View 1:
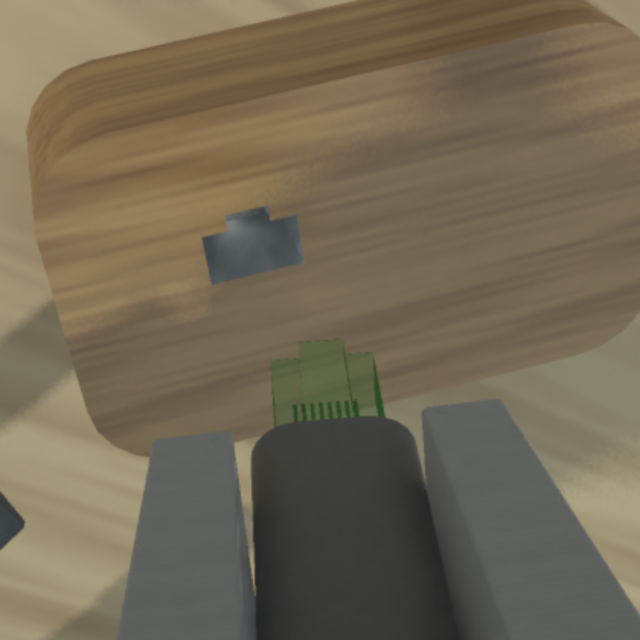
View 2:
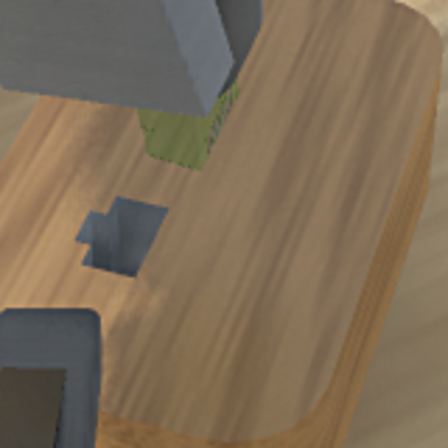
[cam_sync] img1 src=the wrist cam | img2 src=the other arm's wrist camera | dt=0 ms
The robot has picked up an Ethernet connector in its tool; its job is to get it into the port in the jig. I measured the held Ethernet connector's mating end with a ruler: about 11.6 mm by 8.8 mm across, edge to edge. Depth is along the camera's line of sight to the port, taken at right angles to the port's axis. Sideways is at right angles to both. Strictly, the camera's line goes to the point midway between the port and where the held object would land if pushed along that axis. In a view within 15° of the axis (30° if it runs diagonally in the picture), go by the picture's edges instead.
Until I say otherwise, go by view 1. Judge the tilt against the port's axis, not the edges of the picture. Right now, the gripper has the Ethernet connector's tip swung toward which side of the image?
Right

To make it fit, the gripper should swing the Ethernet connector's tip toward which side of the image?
Left

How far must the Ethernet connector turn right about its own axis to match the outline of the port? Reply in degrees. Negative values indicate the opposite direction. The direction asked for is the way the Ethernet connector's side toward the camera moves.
-4

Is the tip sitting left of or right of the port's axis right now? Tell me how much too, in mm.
1.5 mm right

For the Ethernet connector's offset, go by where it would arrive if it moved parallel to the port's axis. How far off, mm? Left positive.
-1.5 mm

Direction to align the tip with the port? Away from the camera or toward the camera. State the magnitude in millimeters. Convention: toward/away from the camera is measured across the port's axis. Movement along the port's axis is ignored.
8.5 mm toward

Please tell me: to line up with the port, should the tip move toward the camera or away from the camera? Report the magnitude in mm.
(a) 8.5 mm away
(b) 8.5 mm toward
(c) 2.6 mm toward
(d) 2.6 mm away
b
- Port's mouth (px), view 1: (253, 250)
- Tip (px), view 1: (322, 377)
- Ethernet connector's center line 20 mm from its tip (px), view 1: (338, 503)
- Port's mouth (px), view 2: (125, 236)
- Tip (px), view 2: (193, 125)
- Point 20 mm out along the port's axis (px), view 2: (116, 114)
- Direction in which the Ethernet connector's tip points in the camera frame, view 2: [0.09, 0.59, 0.81]
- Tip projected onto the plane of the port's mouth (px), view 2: (196, 232)
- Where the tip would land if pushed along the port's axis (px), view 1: (287, 297)
